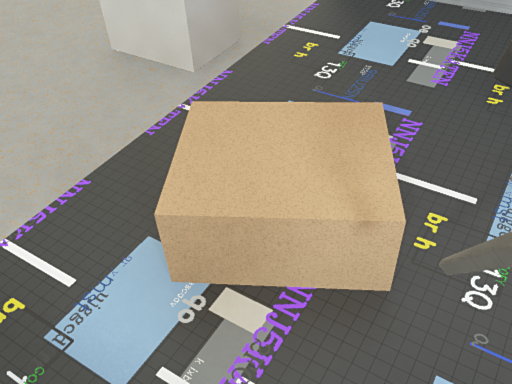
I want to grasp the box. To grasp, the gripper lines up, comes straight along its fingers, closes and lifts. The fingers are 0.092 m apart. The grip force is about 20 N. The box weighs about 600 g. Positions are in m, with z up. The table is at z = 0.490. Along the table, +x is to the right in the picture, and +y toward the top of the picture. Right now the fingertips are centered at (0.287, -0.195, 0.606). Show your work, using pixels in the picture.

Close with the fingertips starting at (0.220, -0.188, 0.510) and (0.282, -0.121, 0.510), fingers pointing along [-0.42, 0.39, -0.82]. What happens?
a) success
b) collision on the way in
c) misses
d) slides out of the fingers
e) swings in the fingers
Open fingertips: (355, 304) and (417, 236)
Their height above the table: 0.020 m
Way in: clear.
The fingers overlap it by 0.016 m from their tips.
They meet a corner or a slope.
That's too steep for friction to hold.
Answer: d
